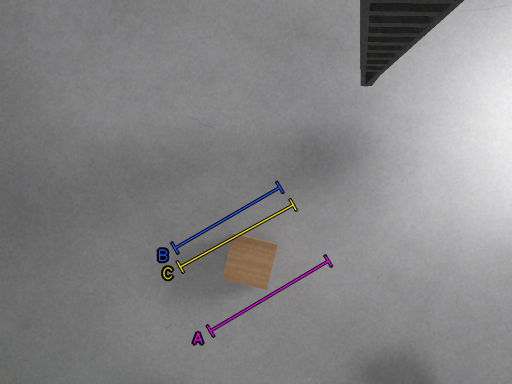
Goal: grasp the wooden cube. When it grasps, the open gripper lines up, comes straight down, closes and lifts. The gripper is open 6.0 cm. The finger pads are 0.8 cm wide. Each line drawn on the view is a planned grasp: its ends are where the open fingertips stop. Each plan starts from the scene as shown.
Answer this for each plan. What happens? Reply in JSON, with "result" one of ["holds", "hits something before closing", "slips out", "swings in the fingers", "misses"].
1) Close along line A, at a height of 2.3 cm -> {"result": "misses"}
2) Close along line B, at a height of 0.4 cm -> {"result": "misses"}
